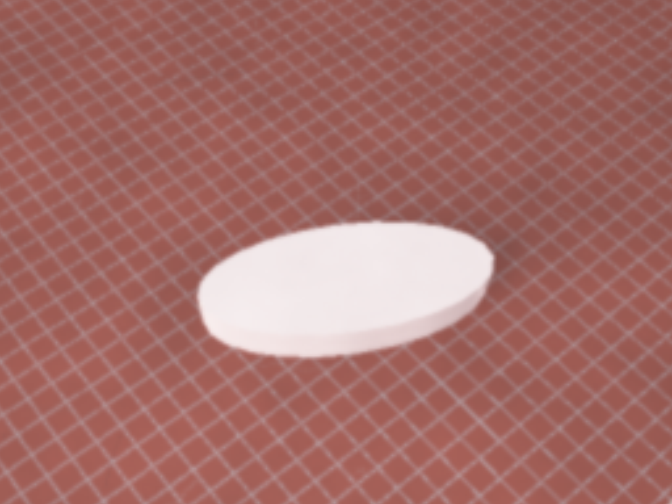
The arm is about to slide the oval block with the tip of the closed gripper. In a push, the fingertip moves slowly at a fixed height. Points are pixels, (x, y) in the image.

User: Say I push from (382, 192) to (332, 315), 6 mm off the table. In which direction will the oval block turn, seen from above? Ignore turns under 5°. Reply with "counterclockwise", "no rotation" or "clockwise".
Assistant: no rotation
